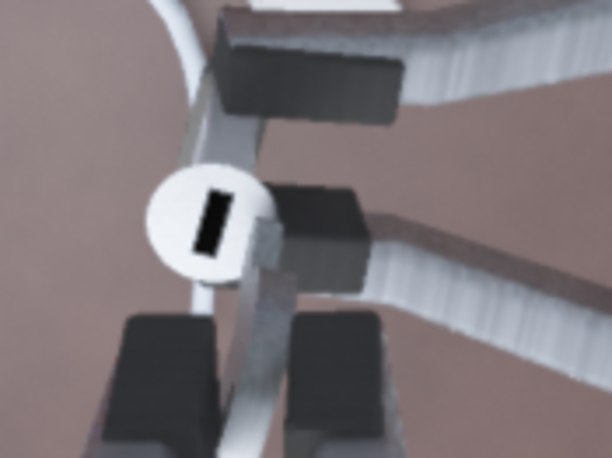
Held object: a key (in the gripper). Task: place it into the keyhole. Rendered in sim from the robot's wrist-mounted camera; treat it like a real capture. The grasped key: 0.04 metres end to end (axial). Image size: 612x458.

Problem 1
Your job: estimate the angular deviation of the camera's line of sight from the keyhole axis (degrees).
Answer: 27
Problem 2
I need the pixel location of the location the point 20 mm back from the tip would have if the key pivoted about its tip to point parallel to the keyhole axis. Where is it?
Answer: [255, 320]
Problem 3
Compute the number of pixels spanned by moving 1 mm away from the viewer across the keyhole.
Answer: 8.3
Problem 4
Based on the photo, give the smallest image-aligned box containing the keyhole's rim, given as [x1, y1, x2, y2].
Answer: [190, 186, 236, 259]
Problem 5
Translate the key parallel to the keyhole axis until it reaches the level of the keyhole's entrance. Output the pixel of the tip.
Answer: [264, 228]
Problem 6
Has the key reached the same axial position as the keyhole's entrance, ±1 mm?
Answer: Yes
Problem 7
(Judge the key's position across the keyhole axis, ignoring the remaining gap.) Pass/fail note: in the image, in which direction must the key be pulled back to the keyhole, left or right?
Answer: Left
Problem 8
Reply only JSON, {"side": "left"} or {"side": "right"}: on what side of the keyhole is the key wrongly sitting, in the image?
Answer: {"side": "right"}
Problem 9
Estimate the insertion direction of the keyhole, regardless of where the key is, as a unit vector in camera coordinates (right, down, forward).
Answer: [0.01, -0.47, 0.88]
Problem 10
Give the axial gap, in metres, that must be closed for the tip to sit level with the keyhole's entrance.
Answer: 0.000 m
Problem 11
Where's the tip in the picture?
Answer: [264, 229]
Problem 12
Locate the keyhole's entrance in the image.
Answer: [212, 223]
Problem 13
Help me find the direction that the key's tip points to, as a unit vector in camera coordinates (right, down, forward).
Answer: [0.01, -0.47, 0.88]
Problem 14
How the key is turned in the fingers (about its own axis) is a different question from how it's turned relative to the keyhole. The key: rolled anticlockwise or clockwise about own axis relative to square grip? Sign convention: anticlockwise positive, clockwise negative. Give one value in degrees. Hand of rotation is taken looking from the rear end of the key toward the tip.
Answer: -17
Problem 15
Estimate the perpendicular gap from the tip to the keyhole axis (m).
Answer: 0.006
